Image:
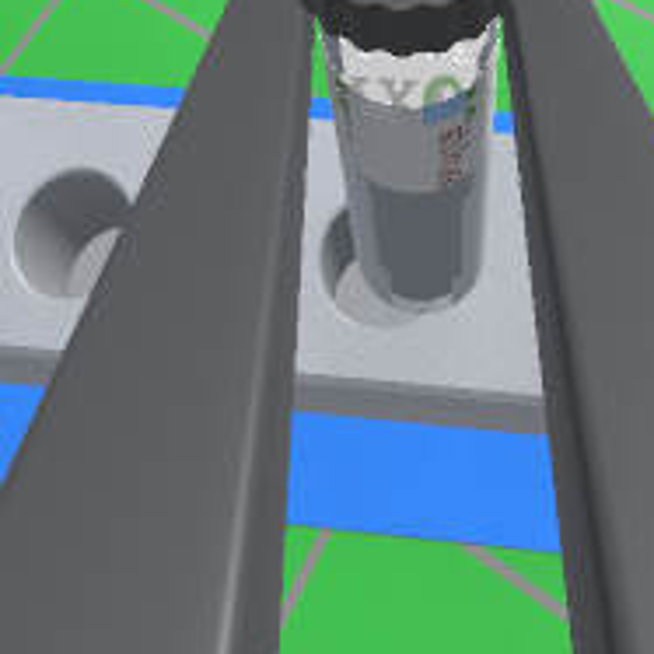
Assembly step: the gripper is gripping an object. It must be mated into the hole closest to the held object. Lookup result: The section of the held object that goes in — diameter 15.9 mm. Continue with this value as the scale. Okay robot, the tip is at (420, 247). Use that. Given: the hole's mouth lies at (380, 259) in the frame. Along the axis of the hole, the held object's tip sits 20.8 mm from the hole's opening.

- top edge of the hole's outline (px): (379, 195)
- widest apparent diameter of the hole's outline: 132 px
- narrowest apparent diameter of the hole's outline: 121 px
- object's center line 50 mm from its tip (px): (410, 57)
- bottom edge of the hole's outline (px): (381, 327)
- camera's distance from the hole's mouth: 18.8 cm
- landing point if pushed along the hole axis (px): (420, 281)
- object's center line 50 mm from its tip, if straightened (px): (418, 122)
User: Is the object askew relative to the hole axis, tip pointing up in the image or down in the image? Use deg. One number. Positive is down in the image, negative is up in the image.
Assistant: 6.9
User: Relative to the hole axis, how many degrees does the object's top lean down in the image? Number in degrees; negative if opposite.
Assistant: -6.9
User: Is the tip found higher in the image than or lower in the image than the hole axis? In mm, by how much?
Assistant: lower, 3 mm
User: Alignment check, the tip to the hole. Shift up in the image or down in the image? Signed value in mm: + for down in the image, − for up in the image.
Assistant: -3
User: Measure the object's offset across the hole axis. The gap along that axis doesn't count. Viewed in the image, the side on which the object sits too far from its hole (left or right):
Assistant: Right
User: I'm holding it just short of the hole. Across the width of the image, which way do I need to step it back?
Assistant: To the left.
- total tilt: 7.0 deg
